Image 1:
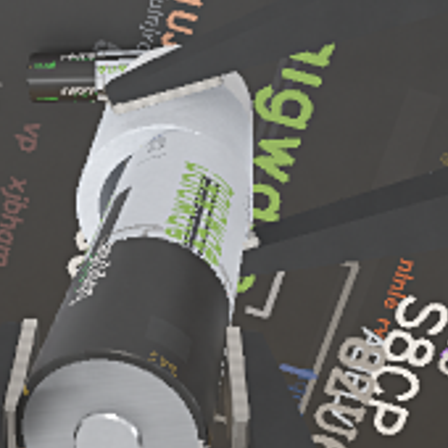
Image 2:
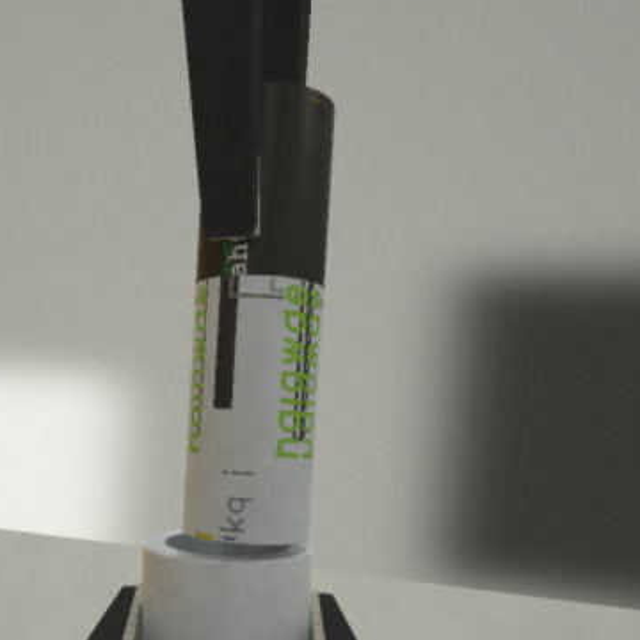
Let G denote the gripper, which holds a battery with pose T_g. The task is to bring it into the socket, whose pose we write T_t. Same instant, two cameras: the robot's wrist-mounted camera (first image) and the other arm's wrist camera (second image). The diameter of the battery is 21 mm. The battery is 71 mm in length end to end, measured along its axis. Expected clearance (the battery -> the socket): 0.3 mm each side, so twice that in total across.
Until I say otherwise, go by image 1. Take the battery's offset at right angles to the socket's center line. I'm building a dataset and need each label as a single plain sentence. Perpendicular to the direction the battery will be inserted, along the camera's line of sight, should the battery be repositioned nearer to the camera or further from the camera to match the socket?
It should be repositioned further from the camera.

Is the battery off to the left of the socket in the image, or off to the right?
It's off to the right.

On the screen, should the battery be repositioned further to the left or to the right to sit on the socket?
It should be repositioned further to the left.

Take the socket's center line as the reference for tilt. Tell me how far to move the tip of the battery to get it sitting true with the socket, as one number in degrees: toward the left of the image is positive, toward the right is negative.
4°

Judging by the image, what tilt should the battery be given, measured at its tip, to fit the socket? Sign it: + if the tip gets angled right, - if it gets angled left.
-4°

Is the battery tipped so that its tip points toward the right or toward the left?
Its tip points toward the right.
